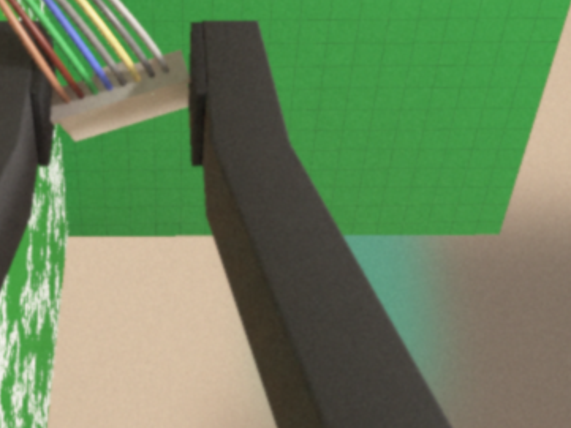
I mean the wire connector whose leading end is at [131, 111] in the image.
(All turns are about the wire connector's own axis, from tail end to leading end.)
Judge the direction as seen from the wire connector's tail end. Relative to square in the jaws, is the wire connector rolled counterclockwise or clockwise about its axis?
Counterclockwise

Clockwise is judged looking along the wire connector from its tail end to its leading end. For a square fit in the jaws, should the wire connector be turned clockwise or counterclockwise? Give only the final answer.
Clockwise

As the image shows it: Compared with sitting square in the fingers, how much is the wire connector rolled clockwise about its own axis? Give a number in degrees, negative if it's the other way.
-16

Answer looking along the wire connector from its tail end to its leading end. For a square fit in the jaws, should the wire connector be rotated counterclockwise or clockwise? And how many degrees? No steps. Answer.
16° clockwise
